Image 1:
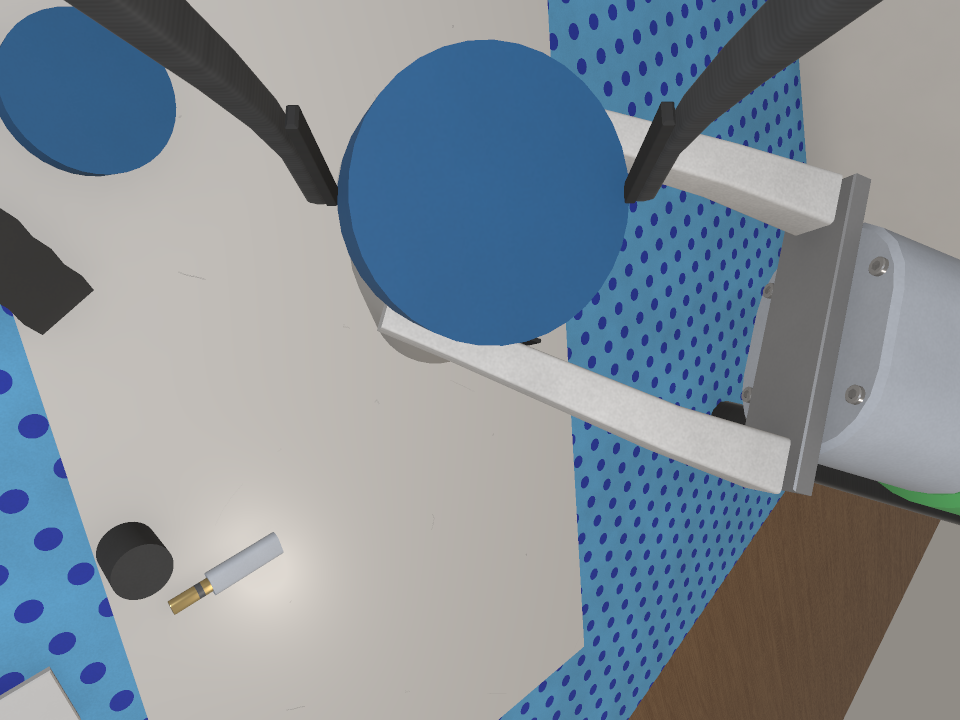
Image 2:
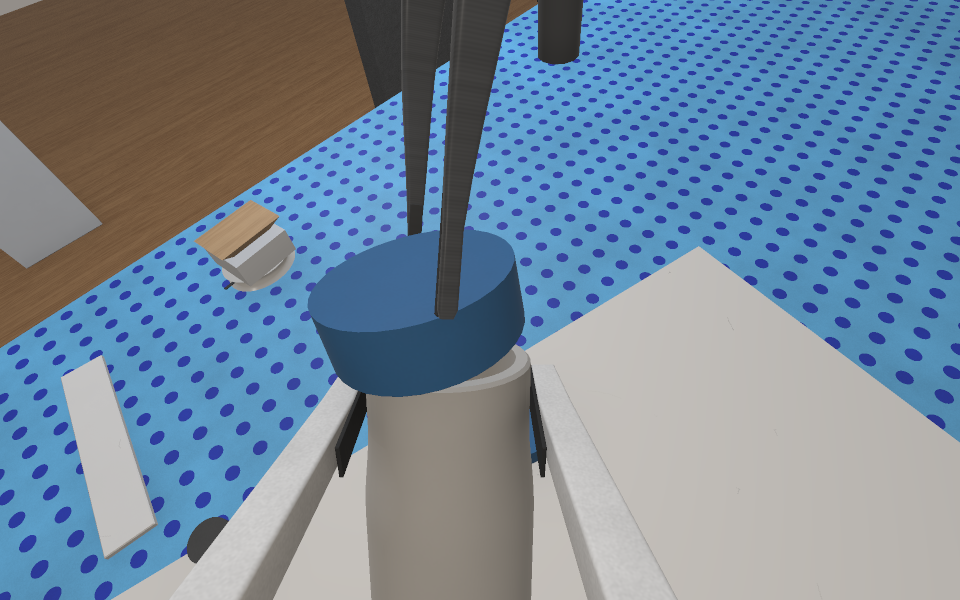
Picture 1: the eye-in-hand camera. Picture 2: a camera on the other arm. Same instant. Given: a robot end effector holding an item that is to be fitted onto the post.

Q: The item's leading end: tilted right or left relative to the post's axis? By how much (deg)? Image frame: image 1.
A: left, 15°
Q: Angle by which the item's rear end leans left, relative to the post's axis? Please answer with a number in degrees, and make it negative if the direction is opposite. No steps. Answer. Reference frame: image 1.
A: -15
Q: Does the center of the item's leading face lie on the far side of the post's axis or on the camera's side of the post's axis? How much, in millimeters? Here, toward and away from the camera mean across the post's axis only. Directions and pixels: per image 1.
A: camera's side, 5.6 mm
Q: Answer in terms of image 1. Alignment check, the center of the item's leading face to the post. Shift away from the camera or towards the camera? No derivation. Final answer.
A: away
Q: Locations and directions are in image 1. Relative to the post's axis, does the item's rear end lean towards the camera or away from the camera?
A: towards
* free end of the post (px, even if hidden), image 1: (445, 192)
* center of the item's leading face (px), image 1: (468, 205)
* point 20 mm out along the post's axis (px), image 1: (449, 155)
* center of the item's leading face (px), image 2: (428, 330)
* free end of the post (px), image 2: (448, 355)
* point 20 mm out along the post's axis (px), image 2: (447, 289)
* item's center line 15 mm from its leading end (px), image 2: (415, 283)
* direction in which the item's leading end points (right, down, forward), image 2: [0.19, 0.85, 0.49]
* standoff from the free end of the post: 9.5 mm
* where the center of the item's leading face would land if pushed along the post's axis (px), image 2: (429, 362)
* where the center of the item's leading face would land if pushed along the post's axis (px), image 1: (465, 220)
